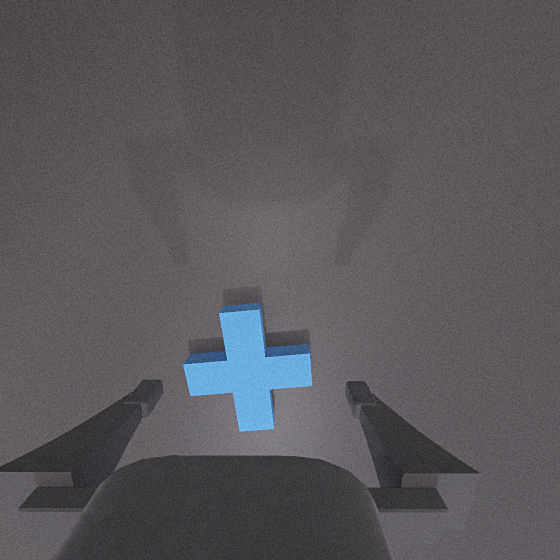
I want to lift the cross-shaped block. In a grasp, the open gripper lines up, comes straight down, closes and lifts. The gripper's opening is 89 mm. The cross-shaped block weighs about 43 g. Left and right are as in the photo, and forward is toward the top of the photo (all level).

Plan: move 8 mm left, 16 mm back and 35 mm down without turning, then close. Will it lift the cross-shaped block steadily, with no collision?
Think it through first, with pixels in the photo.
Open fingertips: [179, 370] and [317, 371]
Their height above the table: 19 mm
Way in: clear.
Between the pads: nothing. They close 7 mm short of it.
Answer: No.

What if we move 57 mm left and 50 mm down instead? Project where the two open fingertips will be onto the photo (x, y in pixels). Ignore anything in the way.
[113, 336] and [243, 337]

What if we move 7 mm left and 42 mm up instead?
[80, 477] and [357, 478]

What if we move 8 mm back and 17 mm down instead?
[178, 378] and [336, 379]

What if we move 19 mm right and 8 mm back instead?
[204, 399] and [382, 400]

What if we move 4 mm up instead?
[159, 392] and [347, 393]

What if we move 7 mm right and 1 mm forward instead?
[177, 384] and [358, 385]

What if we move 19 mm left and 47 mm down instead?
[167, 338] and [299, 339]

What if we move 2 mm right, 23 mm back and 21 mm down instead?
[186, 394] and [335, 395]
